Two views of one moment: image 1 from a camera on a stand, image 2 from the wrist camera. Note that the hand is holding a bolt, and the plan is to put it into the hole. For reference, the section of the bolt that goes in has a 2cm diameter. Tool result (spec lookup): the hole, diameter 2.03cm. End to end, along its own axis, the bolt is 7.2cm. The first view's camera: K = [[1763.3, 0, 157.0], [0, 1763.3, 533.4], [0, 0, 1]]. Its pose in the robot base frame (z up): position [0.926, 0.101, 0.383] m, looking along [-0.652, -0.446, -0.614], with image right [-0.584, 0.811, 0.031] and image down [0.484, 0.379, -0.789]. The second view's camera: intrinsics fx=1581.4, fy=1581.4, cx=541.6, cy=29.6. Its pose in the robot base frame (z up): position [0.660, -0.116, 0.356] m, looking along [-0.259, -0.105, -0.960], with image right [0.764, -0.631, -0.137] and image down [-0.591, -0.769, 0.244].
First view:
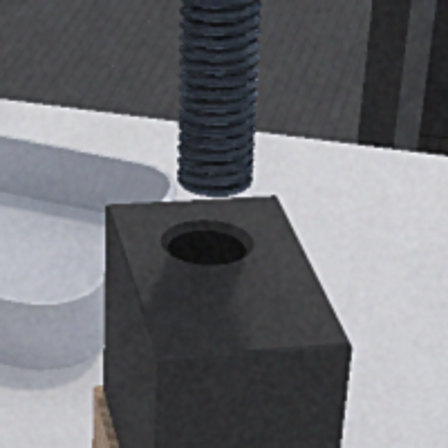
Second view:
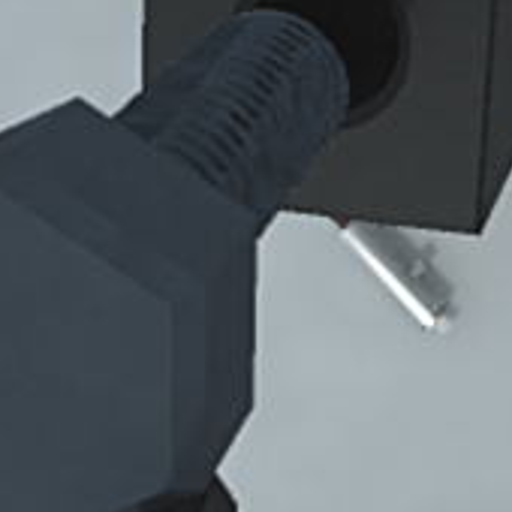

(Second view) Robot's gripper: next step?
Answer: Tilt the bolt's rear end 2 degrees up in the image, pivoting on its leading end. Move the bolt 1.5 mm right and 1.2 mm up in the image. Then slide it straight in.
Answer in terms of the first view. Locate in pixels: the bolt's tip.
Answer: (214, 181)
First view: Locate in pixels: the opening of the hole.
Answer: (207, 242)
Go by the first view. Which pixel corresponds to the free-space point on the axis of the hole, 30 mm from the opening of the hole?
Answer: (213, 134)
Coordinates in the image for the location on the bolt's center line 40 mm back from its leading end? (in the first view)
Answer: (220, 27)
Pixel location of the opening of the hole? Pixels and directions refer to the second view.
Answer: (320, 42)
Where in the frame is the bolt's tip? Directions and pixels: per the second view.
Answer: (271, 85)
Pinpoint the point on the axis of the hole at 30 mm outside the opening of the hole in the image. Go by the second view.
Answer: (247, 109)
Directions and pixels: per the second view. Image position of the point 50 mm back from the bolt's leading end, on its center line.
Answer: (112, 257)
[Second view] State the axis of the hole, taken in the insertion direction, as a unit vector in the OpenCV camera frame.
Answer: [0.14, -0.24, 0.96]
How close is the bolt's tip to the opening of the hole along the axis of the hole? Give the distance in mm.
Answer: 16.4 mm
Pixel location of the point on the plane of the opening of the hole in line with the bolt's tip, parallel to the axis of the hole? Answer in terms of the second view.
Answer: (309, 50)
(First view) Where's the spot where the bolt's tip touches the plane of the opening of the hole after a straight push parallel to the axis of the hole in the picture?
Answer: (211, 239)
